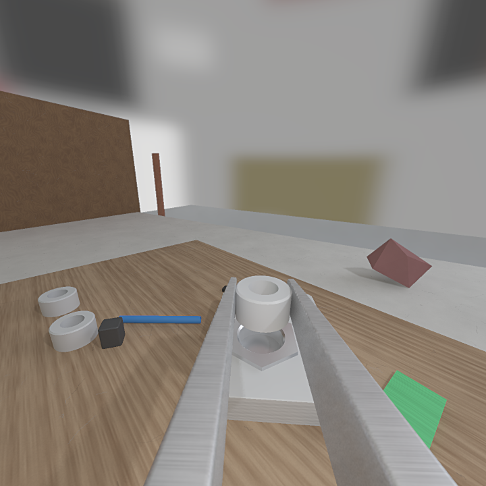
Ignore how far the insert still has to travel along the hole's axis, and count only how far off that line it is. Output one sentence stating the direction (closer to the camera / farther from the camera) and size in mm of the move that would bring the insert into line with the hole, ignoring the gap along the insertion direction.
Move it 33 mm farther from the camera.

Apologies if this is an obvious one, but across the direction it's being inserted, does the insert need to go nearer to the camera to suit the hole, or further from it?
further
